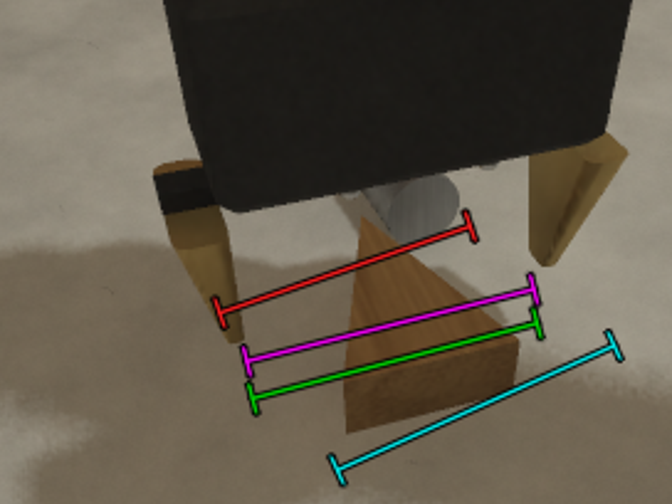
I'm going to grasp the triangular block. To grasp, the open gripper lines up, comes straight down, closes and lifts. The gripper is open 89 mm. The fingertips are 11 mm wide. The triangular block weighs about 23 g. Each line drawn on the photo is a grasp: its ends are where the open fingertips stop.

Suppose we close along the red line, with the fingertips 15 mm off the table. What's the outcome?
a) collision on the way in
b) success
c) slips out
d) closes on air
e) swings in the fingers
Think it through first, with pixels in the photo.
Open fingertips: [219, 313] and [470, 226]
Way in: clear.
The fingers overlap it by 7 mm from their tips.
Width at the pads: 14 mm
Once gripped, the pads press on it about 20° from head-on.
Weight: about 23 g
Center of mass: [406, 332], 31 mm horizontally from the middle of where it's gripped
The pads can hold that.
Answer: b
